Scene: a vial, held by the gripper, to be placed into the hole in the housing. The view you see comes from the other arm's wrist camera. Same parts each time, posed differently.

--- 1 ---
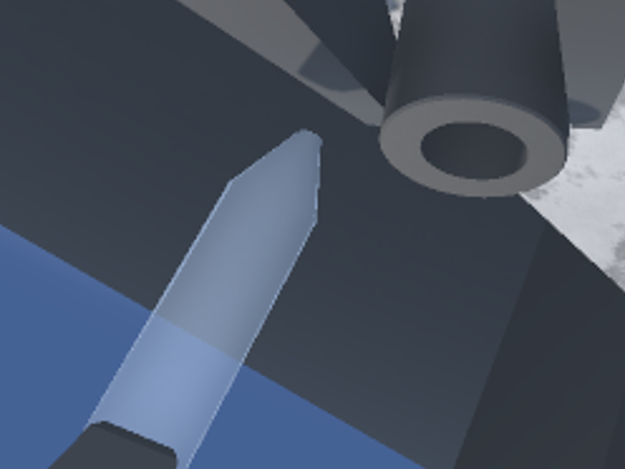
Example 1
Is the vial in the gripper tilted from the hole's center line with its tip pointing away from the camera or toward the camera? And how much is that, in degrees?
toward, 9.8°
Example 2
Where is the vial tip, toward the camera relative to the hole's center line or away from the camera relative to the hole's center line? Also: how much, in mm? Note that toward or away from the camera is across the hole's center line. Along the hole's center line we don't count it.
toward, 2 mm
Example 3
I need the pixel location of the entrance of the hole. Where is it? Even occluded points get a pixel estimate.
(474, 152)
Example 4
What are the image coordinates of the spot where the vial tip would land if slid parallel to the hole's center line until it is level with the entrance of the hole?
(314, 118)

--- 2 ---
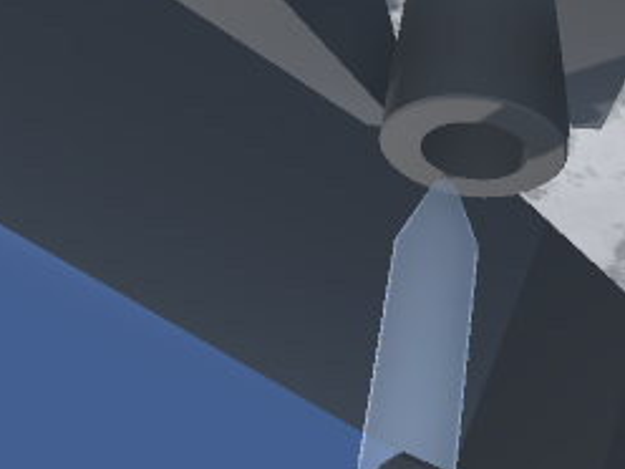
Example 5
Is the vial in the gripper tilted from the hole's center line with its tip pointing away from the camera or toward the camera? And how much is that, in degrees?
away, 2.2°
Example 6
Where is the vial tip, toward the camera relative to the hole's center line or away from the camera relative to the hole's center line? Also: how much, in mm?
away, 7 mm
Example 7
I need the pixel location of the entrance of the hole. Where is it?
(474, 152)
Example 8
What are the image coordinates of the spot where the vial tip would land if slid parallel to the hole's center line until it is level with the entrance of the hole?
(445, 176)

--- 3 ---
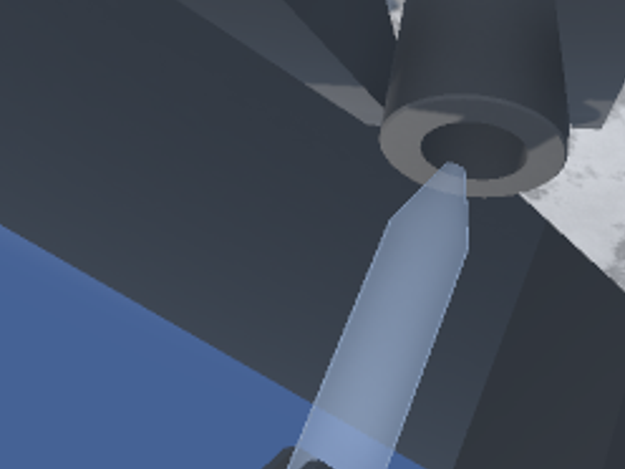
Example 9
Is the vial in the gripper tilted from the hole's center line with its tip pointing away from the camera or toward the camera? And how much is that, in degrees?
toward, 15.0°
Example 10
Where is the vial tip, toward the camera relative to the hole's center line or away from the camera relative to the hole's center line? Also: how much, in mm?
away, 2 mm
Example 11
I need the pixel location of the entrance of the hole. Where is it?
(474, 152)
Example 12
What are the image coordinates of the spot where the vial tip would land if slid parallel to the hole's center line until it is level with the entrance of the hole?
(456, 160)

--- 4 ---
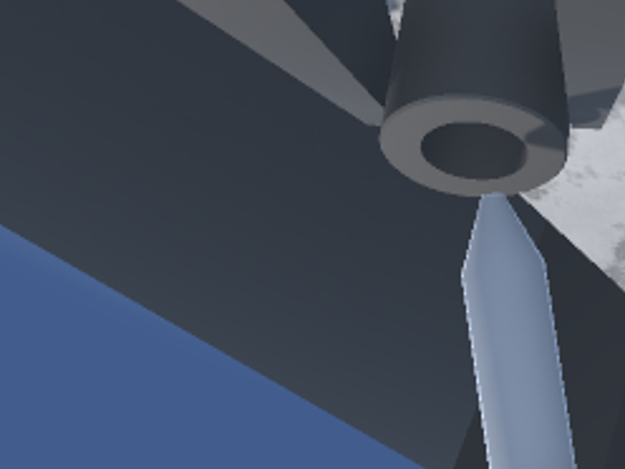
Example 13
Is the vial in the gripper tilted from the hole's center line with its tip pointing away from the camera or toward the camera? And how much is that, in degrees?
toward, 27.5°
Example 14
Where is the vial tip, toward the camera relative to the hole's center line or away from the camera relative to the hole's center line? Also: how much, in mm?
away, 1 mm
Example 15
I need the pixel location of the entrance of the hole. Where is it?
(474, 152)
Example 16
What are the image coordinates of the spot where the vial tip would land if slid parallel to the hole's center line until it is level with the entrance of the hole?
(495, 157)

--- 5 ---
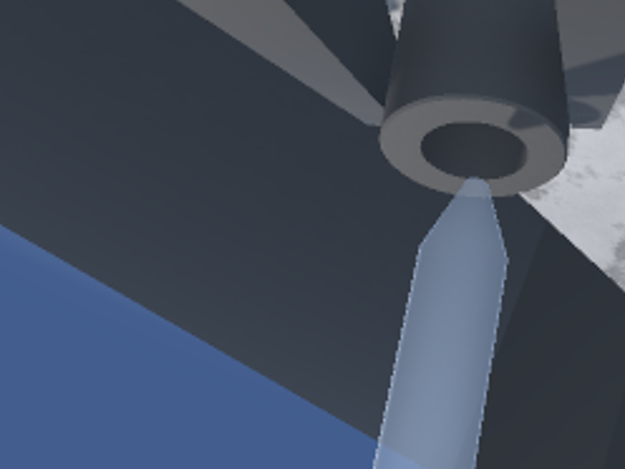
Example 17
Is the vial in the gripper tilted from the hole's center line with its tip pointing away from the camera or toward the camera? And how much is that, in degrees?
toward, 7.5°
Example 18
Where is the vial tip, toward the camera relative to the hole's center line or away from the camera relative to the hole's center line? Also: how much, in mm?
toward, 2 mm
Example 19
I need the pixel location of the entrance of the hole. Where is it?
(474, 152)
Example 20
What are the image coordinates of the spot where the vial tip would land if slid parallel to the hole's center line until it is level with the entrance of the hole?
(481, 144)

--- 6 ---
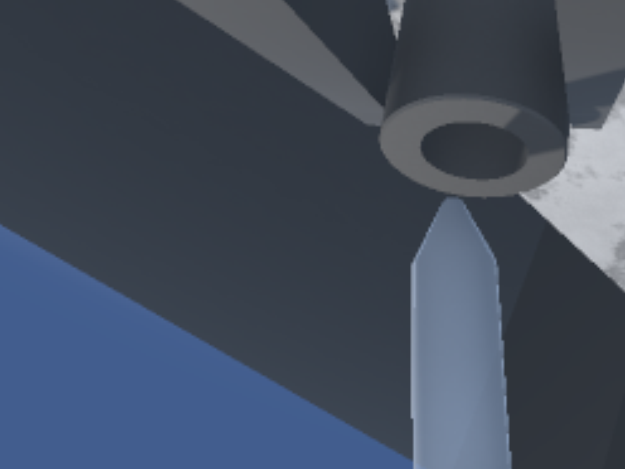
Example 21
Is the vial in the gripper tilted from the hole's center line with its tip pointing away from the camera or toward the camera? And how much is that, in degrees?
away, 3.4°
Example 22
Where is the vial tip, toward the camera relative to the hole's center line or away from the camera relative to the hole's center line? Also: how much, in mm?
away, 6 mm
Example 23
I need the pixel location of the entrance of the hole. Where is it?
(474, 152)
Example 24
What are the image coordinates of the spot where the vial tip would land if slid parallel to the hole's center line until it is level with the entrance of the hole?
(455, 174)

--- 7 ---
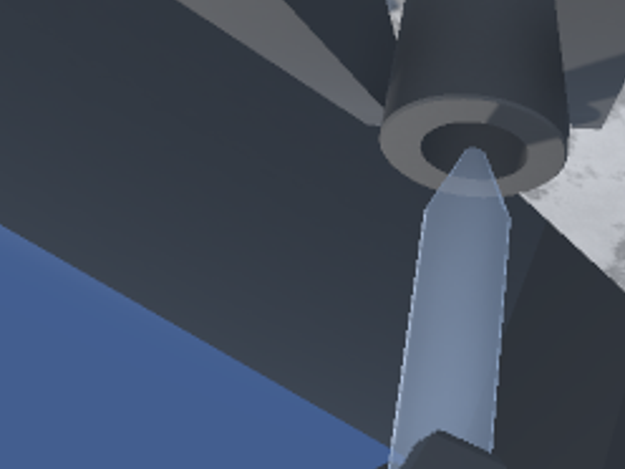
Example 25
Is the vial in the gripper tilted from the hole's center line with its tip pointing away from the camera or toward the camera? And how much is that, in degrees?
0.0°
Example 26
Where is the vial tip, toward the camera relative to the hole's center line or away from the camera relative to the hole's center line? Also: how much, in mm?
0 mm
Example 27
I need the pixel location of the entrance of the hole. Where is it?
(474, 152)
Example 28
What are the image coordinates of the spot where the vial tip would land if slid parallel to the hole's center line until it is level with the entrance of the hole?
(474, 152)

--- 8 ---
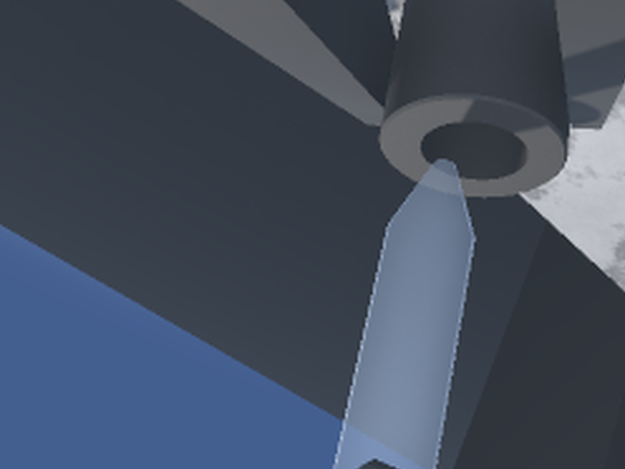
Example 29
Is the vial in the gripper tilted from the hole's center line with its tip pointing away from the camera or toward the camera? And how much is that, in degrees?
toward, 6.0°
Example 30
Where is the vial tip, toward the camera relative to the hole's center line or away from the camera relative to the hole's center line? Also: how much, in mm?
toward, 1 mm
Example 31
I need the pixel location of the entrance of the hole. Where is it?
(474, 152)
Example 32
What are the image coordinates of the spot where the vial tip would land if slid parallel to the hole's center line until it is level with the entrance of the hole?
(447, 146)
